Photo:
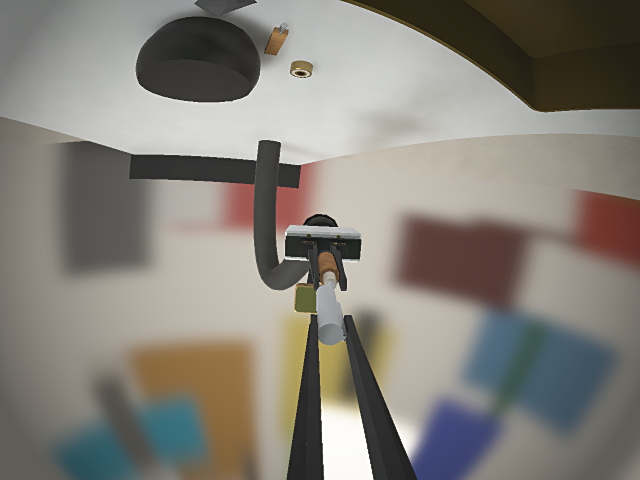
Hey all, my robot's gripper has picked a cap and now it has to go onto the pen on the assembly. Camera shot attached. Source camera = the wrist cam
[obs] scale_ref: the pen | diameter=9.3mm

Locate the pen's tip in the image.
(331, 289)

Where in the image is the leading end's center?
(325, 293)

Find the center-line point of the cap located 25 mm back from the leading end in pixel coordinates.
(327, 310)

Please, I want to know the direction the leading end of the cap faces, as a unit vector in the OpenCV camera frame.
[-0.02, -0.18, 0.98]

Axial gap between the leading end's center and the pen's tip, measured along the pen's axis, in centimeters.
0.04 cm

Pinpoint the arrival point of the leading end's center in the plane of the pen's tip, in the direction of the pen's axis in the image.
(325, 293)

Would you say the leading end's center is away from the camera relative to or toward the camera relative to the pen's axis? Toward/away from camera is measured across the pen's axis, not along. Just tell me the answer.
away

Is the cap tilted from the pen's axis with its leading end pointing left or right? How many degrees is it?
0 deg

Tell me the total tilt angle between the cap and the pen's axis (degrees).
0
